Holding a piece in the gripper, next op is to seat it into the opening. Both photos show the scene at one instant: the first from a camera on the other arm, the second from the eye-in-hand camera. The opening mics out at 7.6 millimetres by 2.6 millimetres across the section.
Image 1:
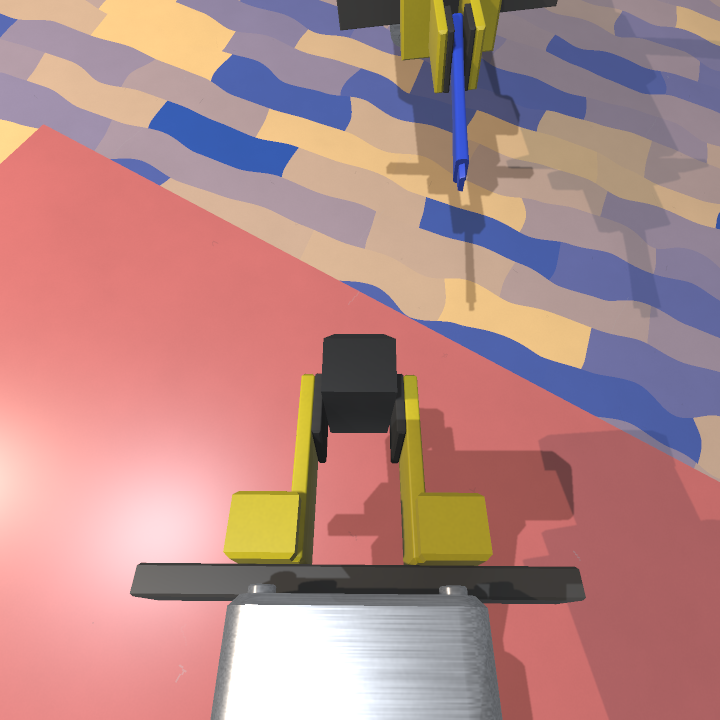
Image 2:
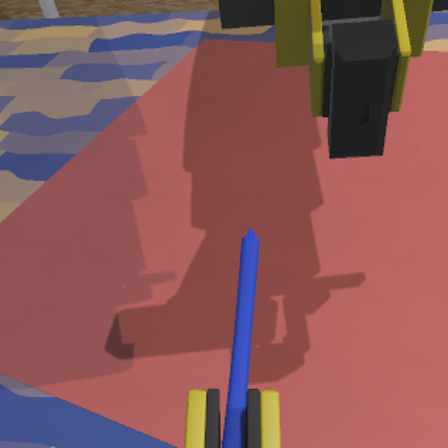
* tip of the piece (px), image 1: [461, 184]
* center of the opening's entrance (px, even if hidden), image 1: [355, 362]
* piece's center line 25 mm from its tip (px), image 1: [459, 123]
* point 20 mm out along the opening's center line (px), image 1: [356, 301]
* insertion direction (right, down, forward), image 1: [-0.01, 0.92, -0.40]
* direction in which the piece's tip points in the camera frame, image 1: [-0.05, 0.95, -0.31]
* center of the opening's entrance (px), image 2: [364, 115]
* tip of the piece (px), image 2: [251, 239]
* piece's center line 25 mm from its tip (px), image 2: [244, 313]
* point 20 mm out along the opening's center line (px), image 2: [371, 157]
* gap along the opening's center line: 0.0590 m
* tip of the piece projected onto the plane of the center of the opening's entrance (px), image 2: [253, 99]
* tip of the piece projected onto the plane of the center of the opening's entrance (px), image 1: [480, 351]

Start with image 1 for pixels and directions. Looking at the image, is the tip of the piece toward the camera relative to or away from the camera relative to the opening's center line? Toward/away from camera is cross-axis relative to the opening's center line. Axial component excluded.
toward

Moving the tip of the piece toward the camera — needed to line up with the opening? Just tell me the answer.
no

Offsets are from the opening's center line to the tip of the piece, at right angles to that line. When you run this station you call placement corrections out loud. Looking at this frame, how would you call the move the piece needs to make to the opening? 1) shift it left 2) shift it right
1

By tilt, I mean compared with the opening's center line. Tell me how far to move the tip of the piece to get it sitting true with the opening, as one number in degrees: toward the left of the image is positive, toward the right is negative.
-3°

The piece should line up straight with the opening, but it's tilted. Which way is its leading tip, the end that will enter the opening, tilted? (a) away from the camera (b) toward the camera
a

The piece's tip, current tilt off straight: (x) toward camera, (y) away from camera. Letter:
y

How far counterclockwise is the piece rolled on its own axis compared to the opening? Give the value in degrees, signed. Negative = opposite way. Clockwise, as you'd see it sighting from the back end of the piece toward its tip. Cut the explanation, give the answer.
-6
